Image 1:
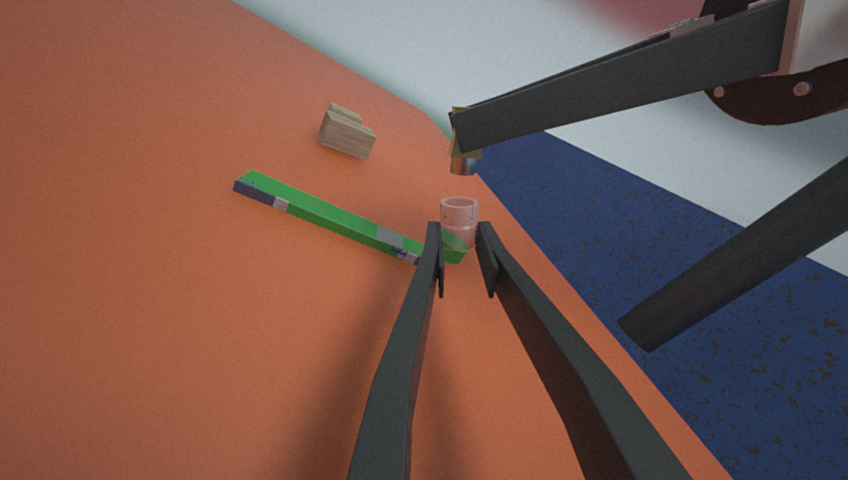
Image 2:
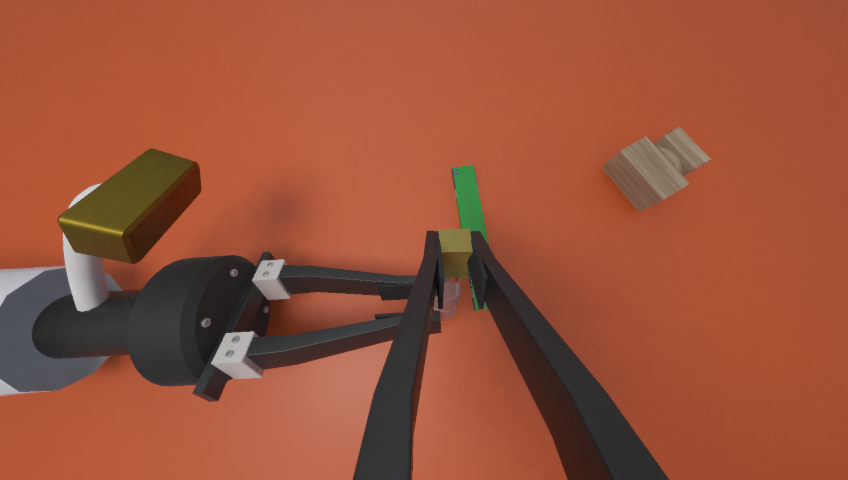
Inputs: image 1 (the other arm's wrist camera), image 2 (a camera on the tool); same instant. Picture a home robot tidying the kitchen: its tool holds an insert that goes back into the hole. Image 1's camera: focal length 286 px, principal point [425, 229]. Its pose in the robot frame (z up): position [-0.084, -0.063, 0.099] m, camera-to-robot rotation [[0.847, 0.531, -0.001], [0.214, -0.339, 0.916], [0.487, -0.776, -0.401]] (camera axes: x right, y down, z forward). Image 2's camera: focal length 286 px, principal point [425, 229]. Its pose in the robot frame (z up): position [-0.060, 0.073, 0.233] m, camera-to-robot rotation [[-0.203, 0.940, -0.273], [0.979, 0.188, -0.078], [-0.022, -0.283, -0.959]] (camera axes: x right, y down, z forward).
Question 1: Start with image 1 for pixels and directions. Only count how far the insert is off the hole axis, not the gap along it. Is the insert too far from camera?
Yes
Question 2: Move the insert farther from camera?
No
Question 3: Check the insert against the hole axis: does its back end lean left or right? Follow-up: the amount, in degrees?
Right, 3 degrees
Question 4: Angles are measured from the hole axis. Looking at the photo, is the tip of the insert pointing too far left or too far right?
It's pointing too far left.
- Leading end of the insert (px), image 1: [462, 172]
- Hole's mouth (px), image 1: [459, 201]
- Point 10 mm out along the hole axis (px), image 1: [460, 182]
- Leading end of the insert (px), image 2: [450, 274]
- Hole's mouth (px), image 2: [444, 287]
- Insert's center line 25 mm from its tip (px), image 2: [454, 246]
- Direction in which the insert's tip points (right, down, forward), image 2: [-0.02, 0.68, 0.74]
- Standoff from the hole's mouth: 14 mm
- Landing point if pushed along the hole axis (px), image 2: [448, 289]
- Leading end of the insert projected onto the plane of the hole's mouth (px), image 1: [460, 200]
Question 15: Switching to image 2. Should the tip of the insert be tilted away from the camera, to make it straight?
No
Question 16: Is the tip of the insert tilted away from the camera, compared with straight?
Yes
